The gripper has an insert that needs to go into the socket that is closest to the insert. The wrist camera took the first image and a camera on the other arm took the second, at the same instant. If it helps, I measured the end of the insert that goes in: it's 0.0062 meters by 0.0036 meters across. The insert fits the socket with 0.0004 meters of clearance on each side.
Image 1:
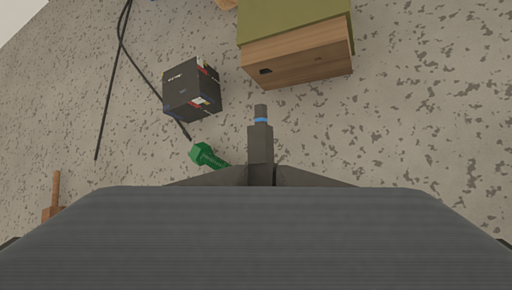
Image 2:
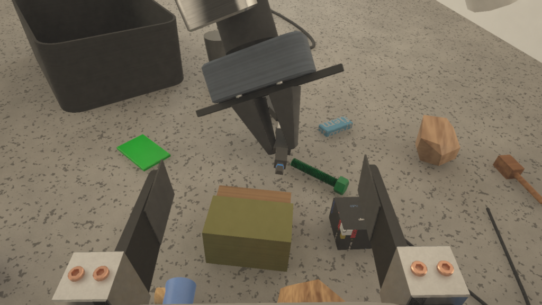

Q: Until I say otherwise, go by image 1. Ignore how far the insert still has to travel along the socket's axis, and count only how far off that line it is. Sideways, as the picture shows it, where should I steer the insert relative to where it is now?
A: Further right

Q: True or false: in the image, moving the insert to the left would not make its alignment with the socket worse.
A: False

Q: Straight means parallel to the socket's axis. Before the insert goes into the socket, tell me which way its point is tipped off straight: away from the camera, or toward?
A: Toward

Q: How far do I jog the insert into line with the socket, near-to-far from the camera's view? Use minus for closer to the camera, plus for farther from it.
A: +6 mm

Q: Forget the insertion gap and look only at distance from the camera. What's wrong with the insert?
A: Too close to the camera.

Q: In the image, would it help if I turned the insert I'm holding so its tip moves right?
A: Yes

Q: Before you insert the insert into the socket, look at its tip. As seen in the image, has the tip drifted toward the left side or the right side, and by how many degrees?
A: The left side, 2 degrees

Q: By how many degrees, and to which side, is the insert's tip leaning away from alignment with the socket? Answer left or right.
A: 2 degrees, left
